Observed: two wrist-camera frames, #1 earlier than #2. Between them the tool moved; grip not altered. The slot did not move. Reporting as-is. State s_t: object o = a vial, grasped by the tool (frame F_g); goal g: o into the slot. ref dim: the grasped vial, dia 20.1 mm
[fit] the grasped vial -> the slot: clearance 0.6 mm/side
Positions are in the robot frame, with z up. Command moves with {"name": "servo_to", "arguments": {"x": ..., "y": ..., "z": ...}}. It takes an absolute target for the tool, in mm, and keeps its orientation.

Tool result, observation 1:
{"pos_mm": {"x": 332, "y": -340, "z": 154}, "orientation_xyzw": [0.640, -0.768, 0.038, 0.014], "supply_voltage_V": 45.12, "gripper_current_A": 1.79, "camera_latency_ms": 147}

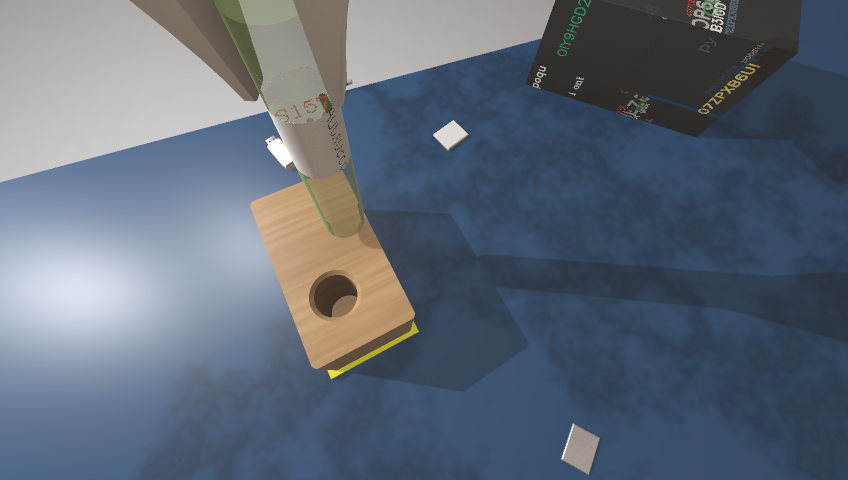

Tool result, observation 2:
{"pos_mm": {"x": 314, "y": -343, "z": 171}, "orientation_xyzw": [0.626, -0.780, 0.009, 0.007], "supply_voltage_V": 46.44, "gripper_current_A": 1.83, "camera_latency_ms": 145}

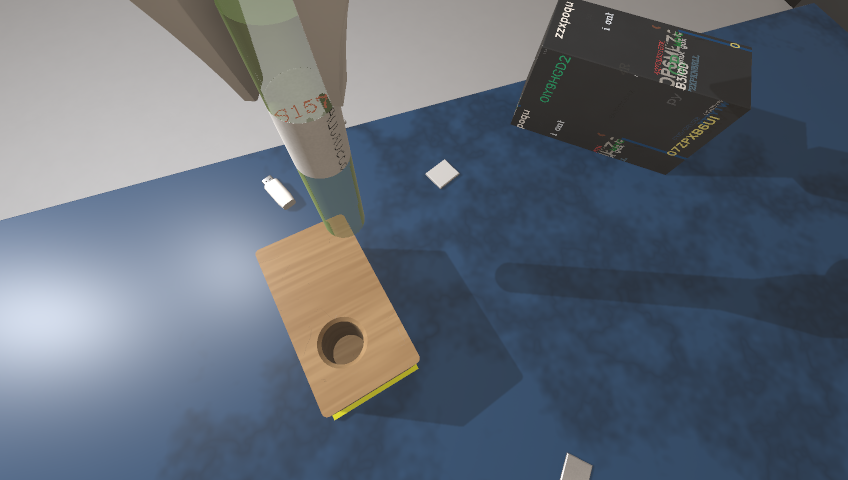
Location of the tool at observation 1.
{"x": 332, "y": -340, "z": 154}

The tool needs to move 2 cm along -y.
{"name": "servo_to", "arguments": {"x": 314, "y": -363, "z": 171}}
